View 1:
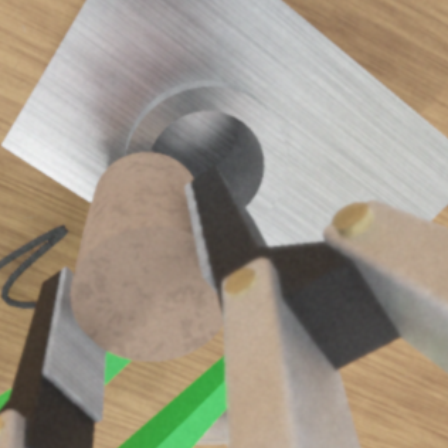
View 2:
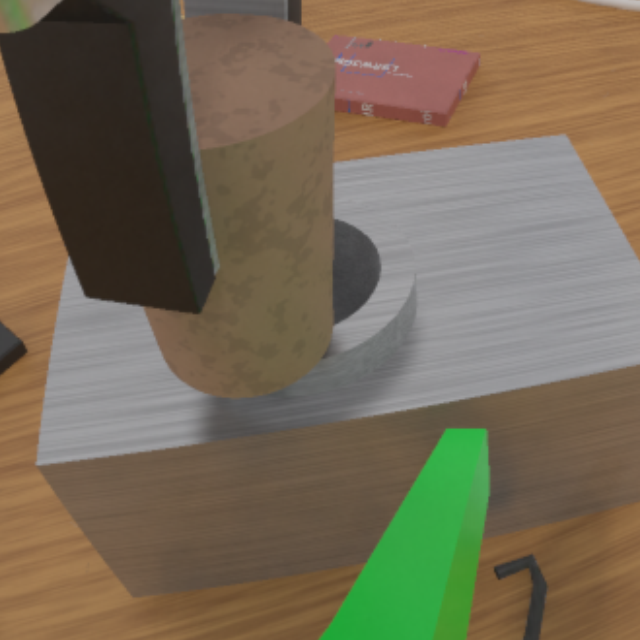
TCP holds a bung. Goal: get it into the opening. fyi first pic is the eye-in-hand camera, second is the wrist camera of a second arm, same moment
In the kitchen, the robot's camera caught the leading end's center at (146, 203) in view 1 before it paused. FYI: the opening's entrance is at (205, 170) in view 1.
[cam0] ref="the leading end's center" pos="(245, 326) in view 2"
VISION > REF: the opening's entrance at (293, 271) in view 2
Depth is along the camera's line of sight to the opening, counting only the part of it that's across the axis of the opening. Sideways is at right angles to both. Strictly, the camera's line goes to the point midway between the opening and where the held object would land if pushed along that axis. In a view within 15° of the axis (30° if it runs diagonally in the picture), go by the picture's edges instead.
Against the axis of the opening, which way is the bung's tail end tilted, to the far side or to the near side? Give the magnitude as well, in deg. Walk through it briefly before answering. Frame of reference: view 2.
If it were straight, the bung would be seen about 45° from end-on
It's seen about 43° from end-on
Its tail end leans 45 - 43 = 2° to the near side, so its leading end points to the far side
So: near side, 2°
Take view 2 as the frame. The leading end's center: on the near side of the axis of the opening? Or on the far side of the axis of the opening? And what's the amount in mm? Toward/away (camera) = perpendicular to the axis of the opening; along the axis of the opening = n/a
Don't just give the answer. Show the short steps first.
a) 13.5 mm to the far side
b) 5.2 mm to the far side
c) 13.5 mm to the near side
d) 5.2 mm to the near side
View 2: leading end at (245, 326), opening at (293, 271)
View 1: leading end at (146, 203), opening at (205, 170)
Let g be the gap along the axis, d the offset away from view 2's camera, and s the offset to the right in view 2
s ≈ -9.3 mm
In view 2 it looks -6.7 mm out along the axis: 0.75 g + 0.66 d + 0.03 s = -6.7
In view 1 it looks 3.3 mm out along the axis: 0.33 g - 0.64 d + 0.69 s = 3.3
Solving: g = 3.3 mm, d = -13.5 mm
So: c
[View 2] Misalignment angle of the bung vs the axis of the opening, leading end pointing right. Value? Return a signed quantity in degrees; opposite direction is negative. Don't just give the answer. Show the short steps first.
Leading end at (245, 326)
30 mm back along its center line: (216, 162)
If it were straight, that would be at (205, 159)
The difference has a component of 11.0 px right
At about 7.89 px/mm, that's 11.0 / 7.89 = 1.4 mm
Its tail end leans asin(1.4 / 30) = 3° that way, so its leading end points left
So: -3
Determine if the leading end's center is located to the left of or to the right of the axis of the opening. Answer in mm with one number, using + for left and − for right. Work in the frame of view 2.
9.3
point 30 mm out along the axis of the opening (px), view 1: (218, 218)
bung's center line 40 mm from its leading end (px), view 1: (151, 291)
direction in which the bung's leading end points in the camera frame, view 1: [-0.01, -0.54, 0.84]
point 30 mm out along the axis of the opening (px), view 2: (267, 114)
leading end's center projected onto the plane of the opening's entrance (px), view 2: (249, 342)
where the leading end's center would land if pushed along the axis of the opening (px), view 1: (146, 198)
